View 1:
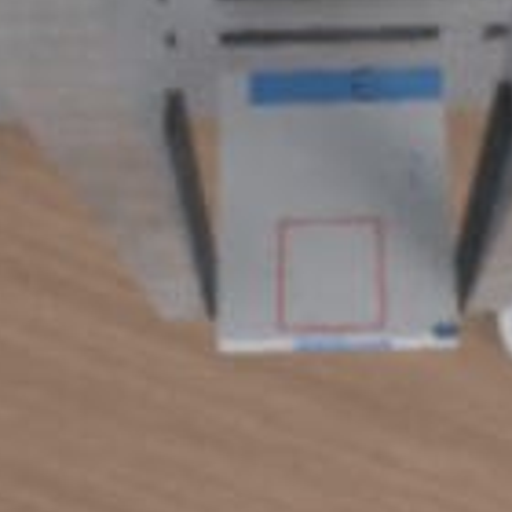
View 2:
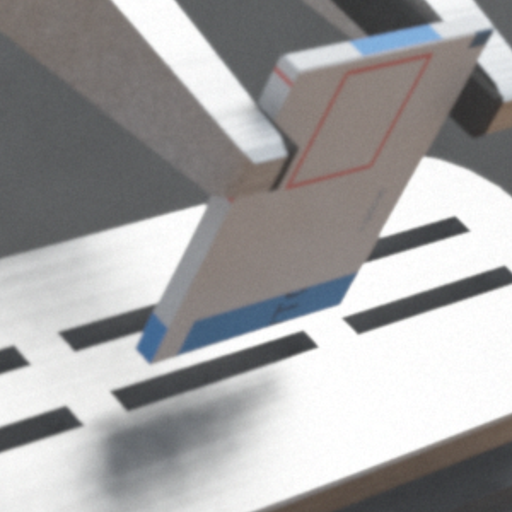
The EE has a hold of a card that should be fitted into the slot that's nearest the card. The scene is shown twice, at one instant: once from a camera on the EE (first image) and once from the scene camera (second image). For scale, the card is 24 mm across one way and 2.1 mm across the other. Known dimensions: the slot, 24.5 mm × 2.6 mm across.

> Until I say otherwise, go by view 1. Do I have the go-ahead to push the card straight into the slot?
Yes. It's lined up and straight, so push it straight in.
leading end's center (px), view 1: [330, 74]
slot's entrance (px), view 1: [329, 35]
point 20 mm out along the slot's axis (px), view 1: [333, 195]
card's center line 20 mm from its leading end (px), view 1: [334, 238]
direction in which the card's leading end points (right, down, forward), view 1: [-0.01, -0.95, 0.30]
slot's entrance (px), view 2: [218, 368]
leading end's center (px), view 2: [240, 328]
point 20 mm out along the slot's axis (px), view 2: [307, 199]
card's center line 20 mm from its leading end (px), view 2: [332, 154]
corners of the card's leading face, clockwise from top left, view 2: [133, 350], [325, 291], [340, 307], [148, 367]
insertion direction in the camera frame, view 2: [-0.37, 0.71, 0.60]
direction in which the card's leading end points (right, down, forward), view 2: [-0.37, 0.71, 0.60]
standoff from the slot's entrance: 5 mm
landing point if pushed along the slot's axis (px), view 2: [218, 368]
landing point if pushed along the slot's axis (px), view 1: [329, 35]
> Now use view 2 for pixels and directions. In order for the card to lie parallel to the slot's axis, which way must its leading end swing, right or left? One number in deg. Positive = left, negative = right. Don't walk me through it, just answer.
0
